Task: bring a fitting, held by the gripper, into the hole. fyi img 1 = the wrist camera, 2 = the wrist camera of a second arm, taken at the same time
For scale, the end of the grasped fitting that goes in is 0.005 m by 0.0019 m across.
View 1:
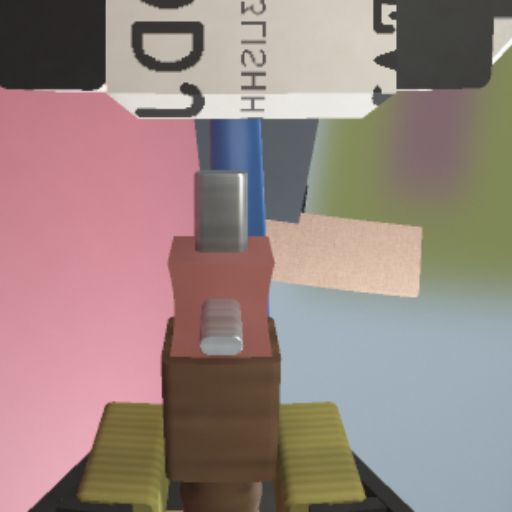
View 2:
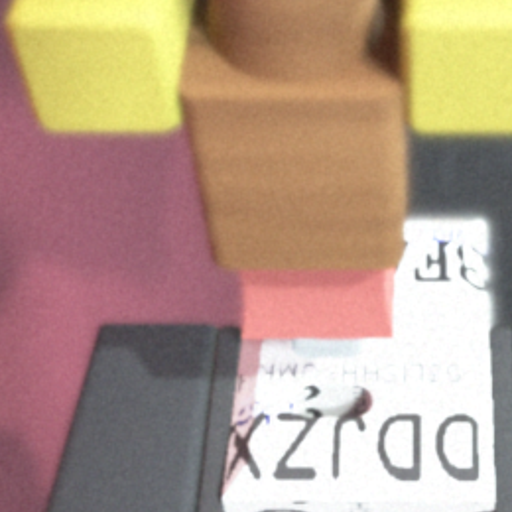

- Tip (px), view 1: [221, 172]
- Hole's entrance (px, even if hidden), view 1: [221, 97]
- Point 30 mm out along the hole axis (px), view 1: [221, 391]
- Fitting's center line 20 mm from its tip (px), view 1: [221, 365]
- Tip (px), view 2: [328, 347]
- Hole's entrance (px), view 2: [333, 398]
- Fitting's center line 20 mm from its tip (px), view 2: [309, 159]
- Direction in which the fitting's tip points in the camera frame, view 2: [0.01, 0.73, 0.68]
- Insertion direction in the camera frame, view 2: [0.01, 0.73, 0.68]
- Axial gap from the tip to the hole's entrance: 6.9 mm
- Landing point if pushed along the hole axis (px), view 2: [333, 398]
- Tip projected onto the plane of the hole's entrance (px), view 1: [221, 97]
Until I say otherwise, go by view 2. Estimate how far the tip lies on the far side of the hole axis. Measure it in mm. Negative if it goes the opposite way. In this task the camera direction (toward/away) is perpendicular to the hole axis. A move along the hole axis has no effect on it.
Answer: 0.0
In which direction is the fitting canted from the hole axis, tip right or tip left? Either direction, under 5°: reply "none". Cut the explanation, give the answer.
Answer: none
